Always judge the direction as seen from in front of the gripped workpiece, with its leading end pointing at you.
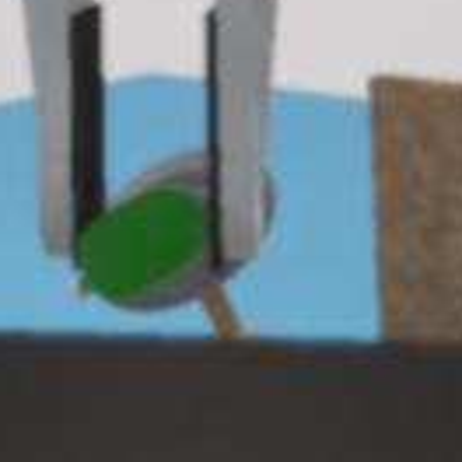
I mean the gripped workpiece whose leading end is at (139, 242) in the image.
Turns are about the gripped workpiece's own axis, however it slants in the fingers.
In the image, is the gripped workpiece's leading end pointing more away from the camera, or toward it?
Toward
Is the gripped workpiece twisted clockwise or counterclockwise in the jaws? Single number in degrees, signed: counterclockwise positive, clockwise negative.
29
